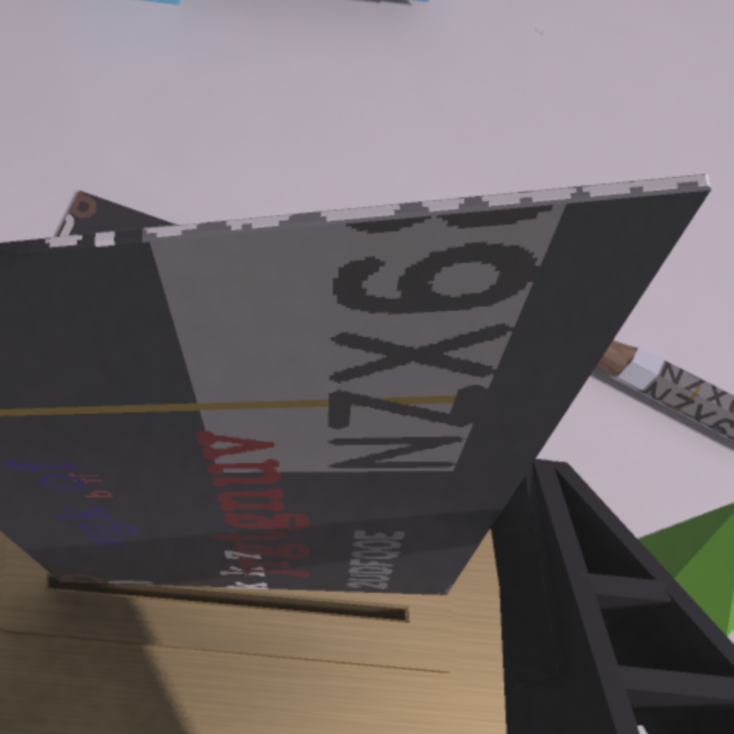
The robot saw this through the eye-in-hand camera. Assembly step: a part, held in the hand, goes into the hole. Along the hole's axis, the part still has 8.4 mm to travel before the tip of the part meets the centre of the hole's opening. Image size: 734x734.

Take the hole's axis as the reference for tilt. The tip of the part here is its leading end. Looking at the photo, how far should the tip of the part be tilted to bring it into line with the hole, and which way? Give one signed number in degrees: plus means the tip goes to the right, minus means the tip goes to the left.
-18°
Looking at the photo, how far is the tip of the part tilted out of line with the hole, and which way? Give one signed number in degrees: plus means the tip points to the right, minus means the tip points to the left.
18°
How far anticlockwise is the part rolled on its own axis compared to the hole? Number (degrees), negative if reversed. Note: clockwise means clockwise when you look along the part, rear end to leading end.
-1
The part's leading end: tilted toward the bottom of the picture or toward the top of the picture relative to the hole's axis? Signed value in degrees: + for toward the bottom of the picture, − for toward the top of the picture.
1
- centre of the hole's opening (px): (226, 597)
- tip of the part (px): (239, 585)
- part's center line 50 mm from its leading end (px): (197, 465)
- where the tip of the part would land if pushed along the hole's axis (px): (226, 596)
